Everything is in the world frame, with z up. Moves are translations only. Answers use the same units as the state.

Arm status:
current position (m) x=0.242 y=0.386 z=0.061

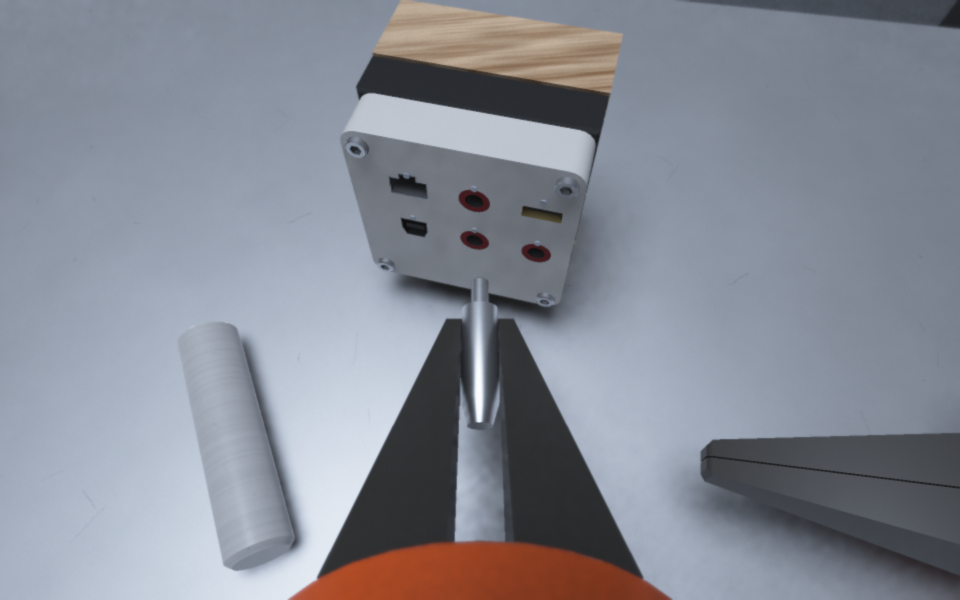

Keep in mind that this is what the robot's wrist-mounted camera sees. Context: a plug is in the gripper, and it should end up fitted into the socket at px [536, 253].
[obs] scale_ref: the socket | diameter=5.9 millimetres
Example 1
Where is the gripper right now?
x=0.242 y=0.386 z=0.061
